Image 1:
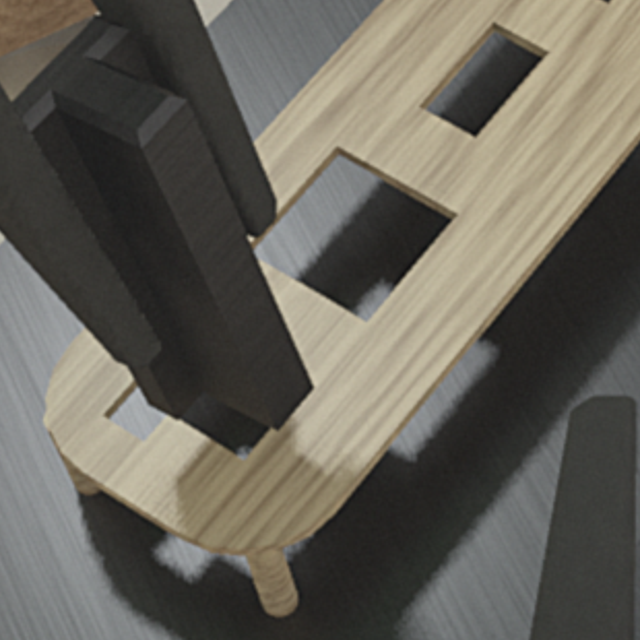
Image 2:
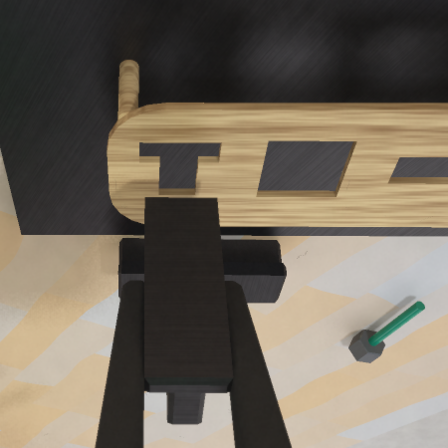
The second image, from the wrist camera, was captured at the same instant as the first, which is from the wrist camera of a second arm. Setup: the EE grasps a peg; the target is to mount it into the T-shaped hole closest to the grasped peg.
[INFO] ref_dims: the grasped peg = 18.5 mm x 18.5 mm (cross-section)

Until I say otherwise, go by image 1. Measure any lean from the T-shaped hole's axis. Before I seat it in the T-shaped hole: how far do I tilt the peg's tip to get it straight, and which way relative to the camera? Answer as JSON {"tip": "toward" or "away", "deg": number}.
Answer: {"tip": "away", "deg": 8}
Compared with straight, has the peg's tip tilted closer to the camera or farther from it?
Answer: Closer to the camera.
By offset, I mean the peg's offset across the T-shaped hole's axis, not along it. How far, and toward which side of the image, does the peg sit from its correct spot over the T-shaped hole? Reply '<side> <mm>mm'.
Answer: right 5.3mm
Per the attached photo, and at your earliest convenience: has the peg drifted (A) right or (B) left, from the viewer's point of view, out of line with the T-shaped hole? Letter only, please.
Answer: A
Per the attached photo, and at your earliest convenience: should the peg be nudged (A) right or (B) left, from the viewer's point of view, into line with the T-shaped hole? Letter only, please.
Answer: B
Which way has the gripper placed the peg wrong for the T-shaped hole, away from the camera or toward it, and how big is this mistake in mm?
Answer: Toward the camera, 6.6 mm.
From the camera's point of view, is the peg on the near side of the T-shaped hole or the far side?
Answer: The near side.
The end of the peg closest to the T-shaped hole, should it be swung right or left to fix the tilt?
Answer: It should be swung left.
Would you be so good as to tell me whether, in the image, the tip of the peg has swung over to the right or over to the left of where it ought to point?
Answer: It has swung 5° over to the right.
